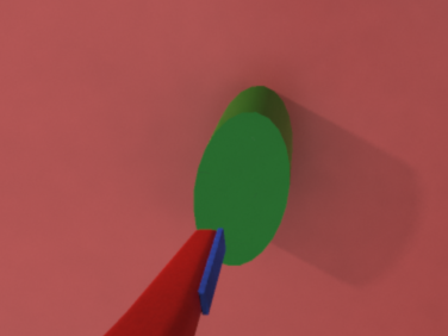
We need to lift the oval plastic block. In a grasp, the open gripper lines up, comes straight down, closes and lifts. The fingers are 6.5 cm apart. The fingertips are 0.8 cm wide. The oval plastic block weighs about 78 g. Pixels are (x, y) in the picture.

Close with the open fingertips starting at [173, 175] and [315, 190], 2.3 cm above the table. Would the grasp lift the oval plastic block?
Yes.
